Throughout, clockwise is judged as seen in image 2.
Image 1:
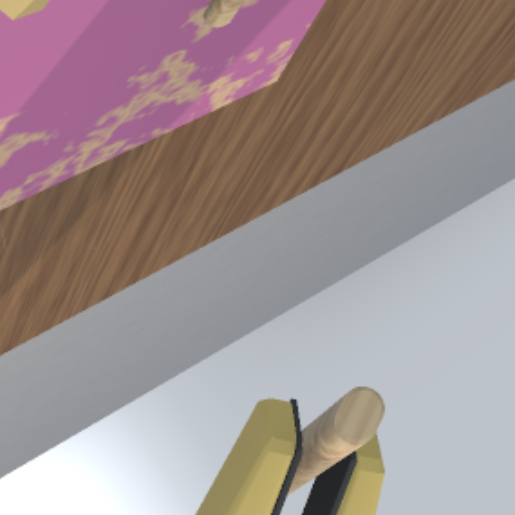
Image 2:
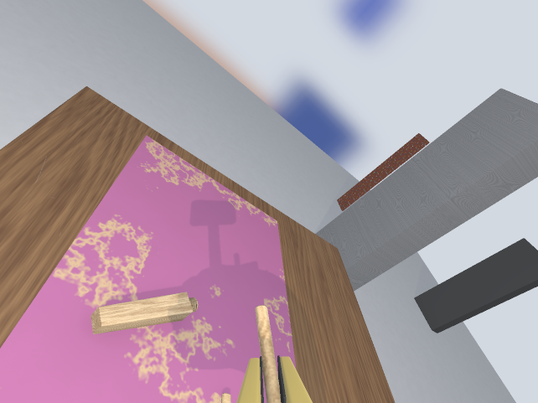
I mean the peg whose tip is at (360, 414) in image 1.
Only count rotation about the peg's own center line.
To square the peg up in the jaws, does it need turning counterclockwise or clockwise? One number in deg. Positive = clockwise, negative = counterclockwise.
17.1

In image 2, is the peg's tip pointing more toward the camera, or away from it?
Away
